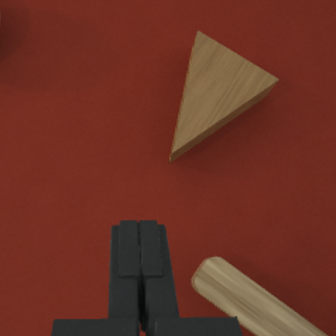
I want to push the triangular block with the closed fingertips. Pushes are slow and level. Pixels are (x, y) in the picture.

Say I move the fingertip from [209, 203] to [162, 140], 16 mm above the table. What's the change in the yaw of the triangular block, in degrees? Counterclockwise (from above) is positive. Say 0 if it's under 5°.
-20

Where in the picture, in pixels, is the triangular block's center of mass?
[212, 95]

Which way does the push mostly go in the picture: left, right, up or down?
up
